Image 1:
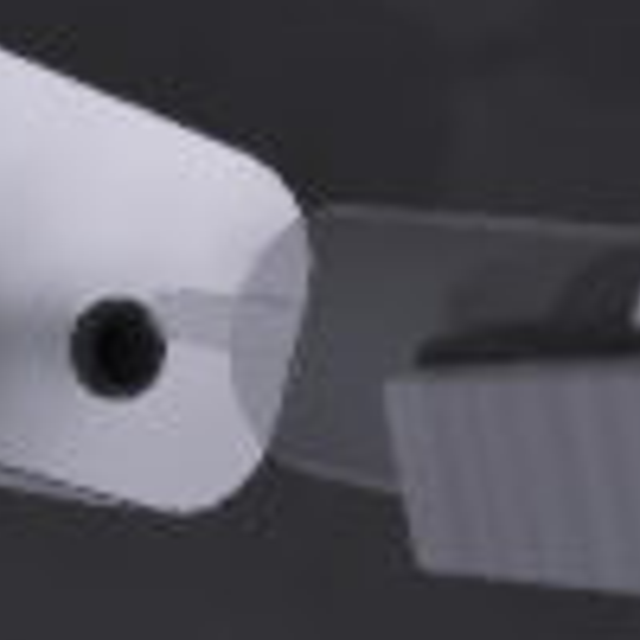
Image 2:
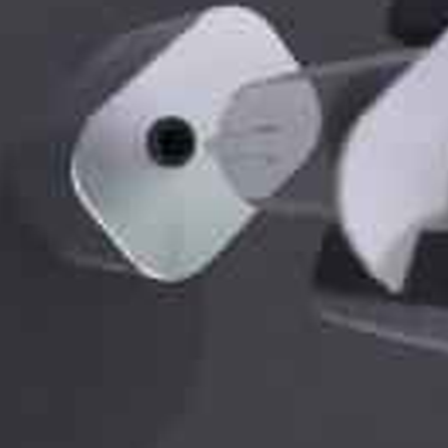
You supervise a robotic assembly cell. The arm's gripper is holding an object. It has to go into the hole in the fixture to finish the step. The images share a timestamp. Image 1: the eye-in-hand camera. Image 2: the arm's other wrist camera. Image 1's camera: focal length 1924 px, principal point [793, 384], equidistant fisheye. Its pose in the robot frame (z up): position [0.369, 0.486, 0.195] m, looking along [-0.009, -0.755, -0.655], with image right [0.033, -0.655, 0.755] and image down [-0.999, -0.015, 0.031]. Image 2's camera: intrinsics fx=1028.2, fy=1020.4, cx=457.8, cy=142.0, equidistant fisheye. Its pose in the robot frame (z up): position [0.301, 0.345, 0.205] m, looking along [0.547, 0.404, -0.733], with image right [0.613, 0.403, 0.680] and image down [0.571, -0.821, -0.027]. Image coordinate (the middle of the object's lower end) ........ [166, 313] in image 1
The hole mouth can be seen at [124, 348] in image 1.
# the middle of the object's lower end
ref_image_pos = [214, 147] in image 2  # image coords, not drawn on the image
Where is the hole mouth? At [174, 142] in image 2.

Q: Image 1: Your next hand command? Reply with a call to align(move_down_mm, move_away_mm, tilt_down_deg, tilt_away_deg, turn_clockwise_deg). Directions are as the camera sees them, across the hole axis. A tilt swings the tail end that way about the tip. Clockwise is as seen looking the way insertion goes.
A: align(3.3, 0.9, -5, -3, 0)
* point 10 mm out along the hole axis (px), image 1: [178, 350]
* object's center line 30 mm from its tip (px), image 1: [379, 346]
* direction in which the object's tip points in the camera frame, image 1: [-0.79, -0.11, 0.61]
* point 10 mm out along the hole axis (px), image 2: [200, 140]
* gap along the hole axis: 9 mm
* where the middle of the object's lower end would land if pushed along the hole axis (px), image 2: [190, 148]
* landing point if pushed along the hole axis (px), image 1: [116, 313]
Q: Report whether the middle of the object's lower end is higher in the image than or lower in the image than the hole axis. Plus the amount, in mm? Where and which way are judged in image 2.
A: lower, 1 mm
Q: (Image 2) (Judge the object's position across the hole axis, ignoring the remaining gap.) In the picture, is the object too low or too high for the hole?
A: It's too low in the picture.
